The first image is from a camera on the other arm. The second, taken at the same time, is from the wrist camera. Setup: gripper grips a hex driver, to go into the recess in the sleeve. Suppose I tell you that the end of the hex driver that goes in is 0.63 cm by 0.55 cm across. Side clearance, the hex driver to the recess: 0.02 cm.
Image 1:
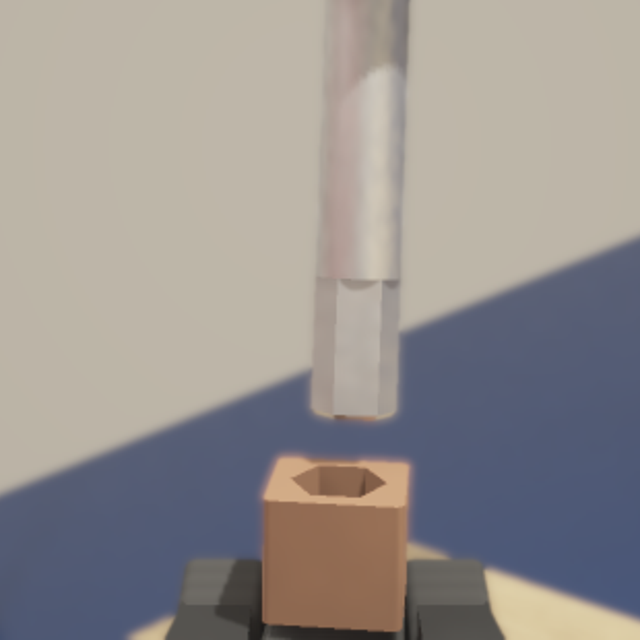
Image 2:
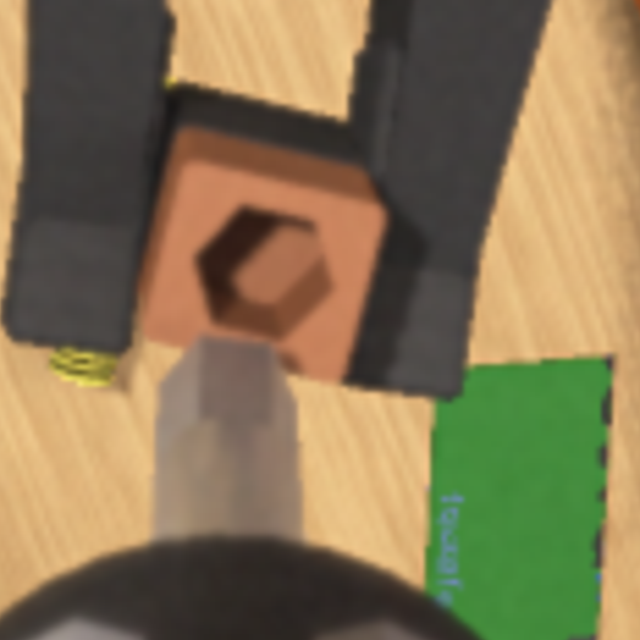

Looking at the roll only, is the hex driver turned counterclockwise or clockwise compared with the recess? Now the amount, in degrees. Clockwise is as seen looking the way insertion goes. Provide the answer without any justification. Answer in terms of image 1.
7 degrees counterclockwise
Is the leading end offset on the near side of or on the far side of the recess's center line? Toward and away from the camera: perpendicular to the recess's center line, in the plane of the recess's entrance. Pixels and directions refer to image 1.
far side
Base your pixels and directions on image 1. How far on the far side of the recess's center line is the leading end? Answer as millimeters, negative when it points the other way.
4.9
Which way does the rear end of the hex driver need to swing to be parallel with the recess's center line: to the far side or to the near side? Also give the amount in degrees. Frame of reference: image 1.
9 degrees to the near side
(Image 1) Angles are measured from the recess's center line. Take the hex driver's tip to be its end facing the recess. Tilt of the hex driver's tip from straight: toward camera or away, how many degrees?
Toward, 9°
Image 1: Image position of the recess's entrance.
[338, 480]
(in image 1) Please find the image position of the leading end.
[353, 415]
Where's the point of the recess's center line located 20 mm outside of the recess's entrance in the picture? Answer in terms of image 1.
[344, 195]
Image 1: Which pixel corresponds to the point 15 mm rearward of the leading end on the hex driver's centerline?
[360, 208]
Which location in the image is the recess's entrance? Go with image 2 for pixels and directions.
[263, 273]
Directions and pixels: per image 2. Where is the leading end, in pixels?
[227, 391]
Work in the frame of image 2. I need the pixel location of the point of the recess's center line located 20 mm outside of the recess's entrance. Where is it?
[289, 381]
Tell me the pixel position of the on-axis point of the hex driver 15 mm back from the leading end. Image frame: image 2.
[227, 537]
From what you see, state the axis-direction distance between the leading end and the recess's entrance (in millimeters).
3.1
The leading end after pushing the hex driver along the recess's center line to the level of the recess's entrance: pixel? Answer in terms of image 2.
[224, 374]
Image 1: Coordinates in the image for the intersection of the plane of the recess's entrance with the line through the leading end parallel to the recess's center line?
[352, 457]
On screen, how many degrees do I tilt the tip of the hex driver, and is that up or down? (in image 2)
9°, down
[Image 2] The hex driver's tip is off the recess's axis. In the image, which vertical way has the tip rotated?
Up
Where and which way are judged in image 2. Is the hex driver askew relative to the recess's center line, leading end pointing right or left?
right
